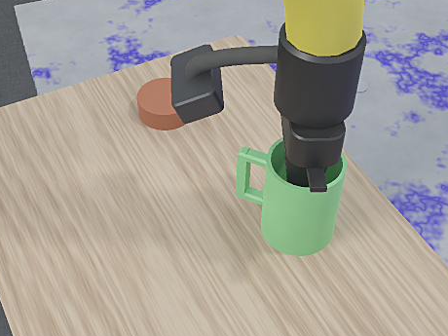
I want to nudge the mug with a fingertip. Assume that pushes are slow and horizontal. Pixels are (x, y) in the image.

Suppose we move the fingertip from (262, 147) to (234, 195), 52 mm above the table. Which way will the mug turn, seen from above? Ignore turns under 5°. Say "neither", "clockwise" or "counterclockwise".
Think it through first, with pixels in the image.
In the image, it goes mostly down.
The center of mass is at (294, 197). Projected to the push's height, it's at (295, 187).
The push's line passes left of the center of mass.
Pushing down, left of the center of mass, turns it counterclockwise.
Answer: counterclockwise
